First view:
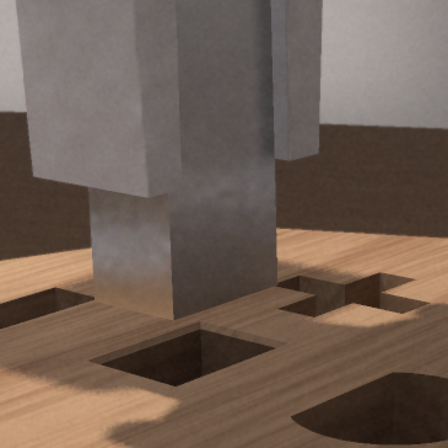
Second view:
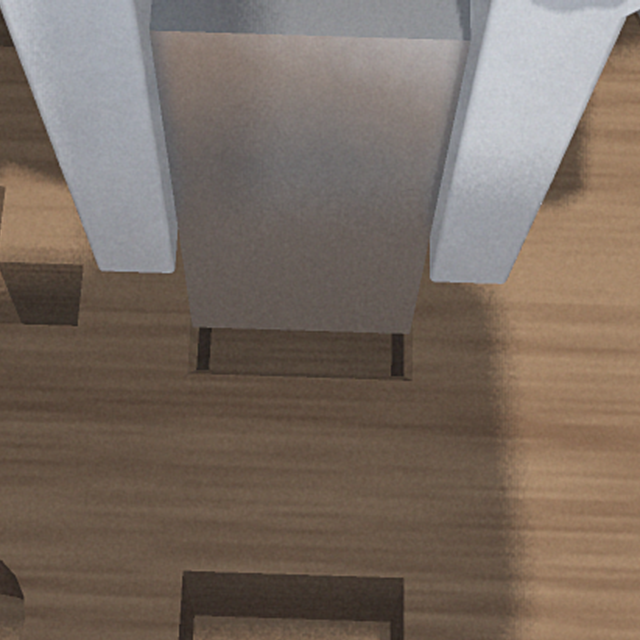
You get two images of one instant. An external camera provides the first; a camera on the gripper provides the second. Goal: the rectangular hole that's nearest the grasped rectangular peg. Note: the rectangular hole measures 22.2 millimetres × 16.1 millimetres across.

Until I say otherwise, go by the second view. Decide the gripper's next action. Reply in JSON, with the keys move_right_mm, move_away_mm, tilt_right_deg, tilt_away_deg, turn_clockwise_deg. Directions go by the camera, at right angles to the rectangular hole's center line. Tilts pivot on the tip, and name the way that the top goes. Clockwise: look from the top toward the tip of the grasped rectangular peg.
{"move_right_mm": 0.1, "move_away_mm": 0.0, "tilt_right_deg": 0, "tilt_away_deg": 0, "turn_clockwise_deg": 0}
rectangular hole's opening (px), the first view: [188, 351]
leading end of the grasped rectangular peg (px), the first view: [187, 293]
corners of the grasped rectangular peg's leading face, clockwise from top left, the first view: [94, 301], [199, 268], [277, 285], [173, 320]
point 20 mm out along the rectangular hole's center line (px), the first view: [184, 217]
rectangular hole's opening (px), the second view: [302, 302]
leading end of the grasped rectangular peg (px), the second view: [303, 261]
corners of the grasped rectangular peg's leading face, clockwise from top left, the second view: [201, 191], [409, 198], [409, 333], [192, 326]
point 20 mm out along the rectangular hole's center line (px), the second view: [305, 202]
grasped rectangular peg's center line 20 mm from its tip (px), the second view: [306, 148]
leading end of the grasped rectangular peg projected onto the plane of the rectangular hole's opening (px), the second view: [302, 302]
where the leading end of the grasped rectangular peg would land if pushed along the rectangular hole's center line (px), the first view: [189, 351]
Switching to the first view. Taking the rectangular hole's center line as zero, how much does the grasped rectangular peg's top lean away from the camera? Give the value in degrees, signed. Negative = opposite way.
0
